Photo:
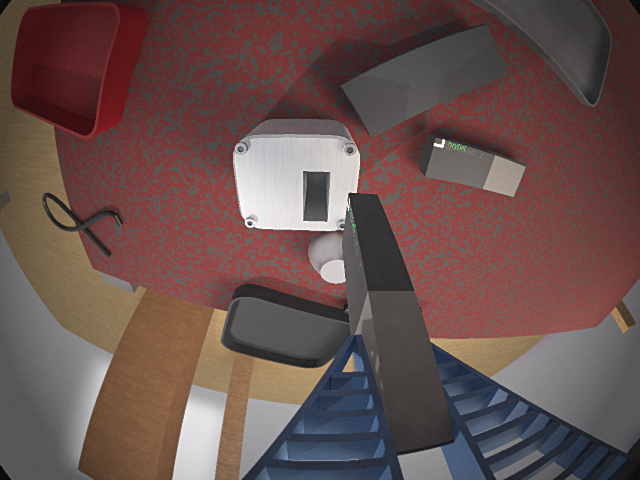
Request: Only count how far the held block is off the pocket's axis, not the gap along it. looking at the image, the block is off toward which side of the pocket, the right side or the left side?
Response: the right side
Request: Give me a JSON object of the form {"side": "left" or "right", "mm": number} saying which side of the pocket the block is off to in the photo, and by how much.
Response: {"side": "right", "mm": 17.8}
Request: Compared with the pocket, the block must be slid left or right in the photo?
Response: Left
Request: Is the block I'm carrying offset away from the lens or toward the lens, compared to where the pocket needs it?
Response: It's offset away from the lens.
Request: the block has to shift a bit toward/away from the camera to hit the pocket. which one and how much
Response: toward, 3.3 mm
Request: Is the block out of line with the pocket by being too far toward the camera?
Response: No
